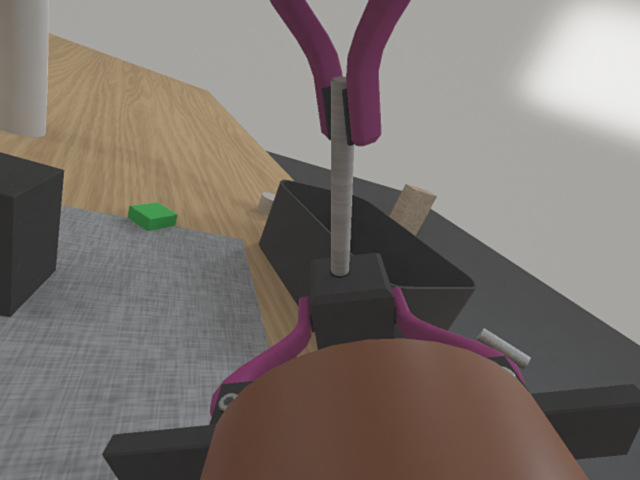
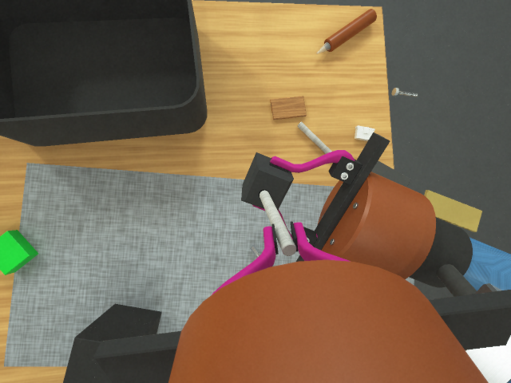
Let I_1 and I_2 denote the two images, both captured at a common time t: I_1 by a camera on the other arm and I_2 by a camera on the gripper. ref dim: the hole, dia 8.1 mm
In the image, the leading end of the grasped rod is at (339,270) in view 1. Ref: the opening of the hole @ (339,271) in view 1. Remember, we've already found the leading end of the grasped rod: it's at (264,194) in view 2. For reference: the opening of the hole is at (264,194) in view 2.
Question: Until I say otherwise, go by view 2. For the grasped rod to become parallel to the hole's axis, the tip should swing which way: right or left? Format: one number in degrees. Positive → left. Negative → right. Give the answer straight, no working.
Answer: -8.0

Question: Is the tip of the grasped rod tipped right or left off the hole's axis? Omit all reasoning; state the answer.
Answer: Left

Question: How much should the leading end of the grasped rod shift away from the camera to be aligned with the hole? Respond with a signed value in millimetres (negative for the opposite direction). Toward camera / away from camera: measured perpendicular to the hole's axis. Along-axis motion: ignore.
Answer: 0.0

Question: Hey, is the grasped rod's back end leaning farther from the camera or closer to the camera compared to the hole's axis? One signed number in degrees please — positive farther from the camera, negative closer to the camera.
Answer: -1.7

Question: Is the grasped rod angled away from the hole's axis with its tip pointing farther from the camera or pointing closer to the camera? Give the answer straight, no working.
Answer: Farther

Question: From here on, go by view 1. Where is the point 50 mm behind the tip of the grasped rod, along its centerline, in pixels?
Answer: (342,150)

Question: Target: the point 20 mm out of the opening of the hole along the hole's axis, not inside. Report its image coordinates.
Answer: (335,228)

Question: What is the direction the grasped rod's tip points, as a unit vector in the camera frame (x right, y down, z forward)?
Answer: [0.01, 0.80, 0.60]

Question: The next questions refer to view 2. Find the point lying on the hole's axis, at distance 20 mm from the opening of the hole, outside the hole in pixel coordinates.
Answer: (265,207)

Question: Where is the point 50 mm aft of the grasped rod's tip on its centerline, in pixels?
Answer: (280,229)

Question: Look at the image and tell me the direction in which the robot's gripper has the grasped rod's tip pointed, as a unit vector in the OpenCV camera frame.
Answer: [-0.17, -0.39, 0.91]

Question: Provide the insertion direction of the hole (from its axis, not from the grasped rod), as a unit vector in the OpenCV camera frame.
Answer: [-0.03, -0.43, 0.90]

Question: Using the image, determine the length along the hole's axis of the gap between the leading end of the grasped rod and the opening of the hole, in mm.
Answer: 0.6 mm

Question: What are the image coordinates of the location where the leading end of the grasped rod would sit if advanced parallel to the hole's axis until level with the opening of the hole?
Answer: (264,194)

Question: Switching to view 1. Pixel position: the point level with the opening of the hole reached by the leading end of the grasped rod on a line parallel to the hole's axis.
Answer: (339,271)
